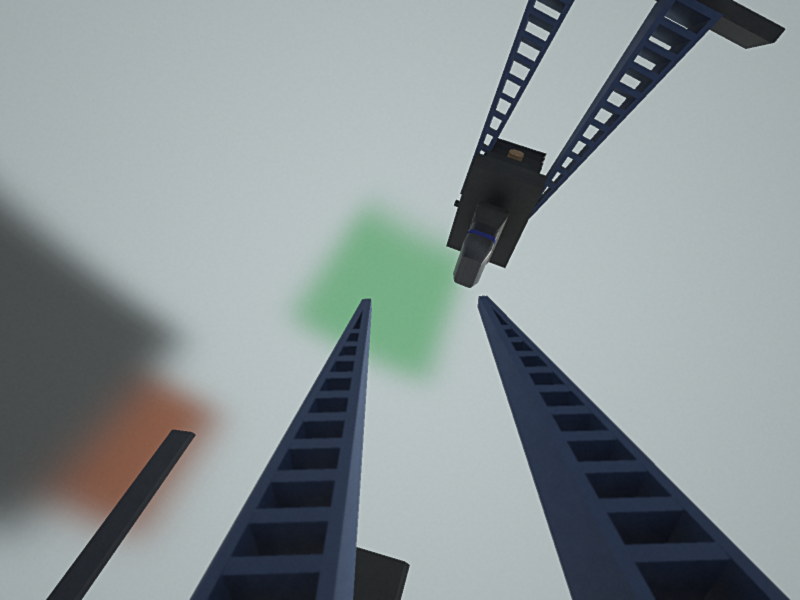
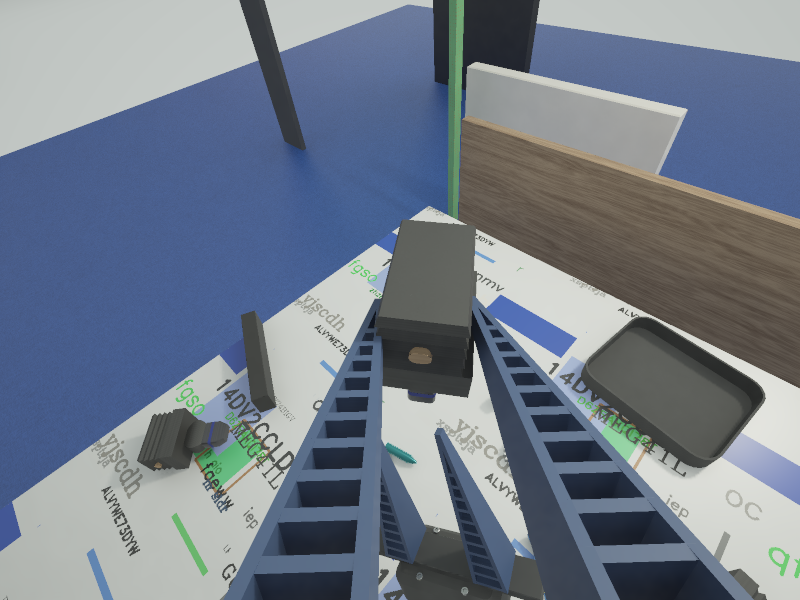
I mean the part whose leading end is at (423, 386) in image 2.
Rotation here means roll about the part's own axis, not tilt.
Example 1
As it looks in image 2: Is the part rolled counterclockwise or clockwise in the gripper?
clockwise

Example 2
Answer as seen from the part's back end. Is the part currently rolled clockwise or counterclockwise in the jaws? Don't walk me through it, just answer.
clockwise

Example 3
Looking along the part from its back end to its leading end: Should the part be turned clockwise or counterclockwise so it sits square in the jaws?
counterclockwise

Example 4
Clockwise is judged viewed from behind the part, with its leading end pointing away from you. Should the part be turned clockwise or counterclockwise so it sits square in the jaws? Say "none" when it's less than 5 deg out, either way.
counterclockwise
